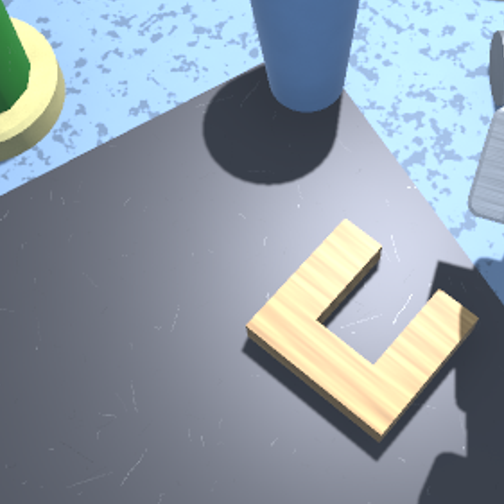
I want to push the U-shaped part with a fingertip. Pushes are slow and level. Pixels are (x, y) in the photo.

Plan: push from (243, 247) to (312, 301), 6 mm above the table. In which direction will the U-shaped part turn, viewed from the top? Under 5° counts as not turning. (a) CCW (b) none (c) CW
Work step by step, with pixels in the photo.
In the photo, it goes mostly right.
The center of mass is at (355, 334).
The push's line passes through the center of mass.
Pushing right, through the center of mass, slides it with almost no turn.
Answer: b
